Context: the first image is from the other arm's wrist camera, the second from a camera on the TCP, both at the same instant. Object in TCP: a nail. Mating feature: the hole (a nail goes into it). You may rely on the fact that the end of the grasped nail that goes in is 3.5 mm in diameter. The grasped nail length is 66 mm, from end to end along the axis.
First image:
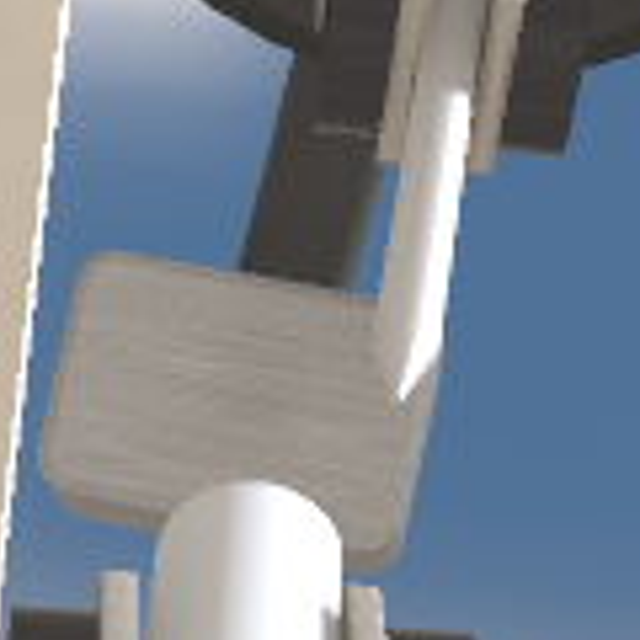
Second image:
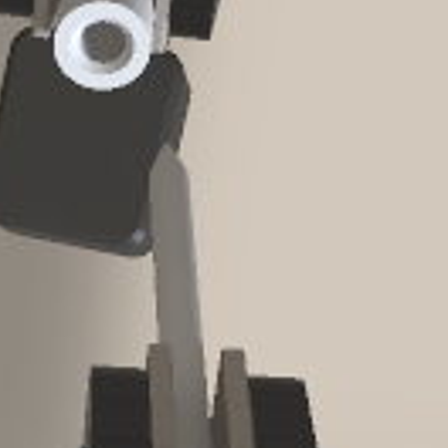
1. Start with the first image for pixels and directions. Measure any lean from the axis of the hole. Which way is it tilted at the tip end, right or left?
left
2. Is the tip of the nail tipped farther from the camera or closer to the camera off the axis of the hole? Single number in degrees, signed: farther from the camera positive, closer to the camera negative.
1
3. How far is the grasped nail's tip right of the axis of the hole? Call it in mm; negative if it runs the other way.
7.0
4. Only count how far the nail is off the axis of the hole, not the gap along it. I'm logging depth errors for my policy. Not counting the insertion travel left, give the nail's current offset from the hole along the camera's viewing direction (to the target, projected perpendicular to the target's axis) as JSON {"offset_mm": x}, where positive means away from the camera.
{"offset_mm": -2.9}
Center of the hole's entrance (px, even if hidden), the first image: (248, 559)
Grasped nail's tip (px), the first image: (397, 399)
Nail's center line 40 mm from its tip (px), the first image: (450, 52)
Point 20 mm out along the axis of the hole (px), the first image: (262, 355)
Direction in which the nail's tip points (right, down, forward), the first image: [-0.24, 0.62, -0.75]
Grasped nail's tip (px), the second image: (166, 145)
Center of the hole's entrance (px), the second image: (102, 46)
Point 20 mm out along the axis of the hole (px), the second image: (87, 158)
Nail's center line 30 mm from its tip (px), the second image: (181, 356)
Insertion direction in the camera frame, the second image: [0.14, -0.65, 0.75]
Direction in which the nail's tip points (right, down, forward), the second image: [0.06, -0.68, 0.73]
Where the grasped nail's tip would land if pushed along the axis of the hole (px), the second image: (170, 86)
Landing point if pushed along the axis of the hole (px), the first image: (397, 513)
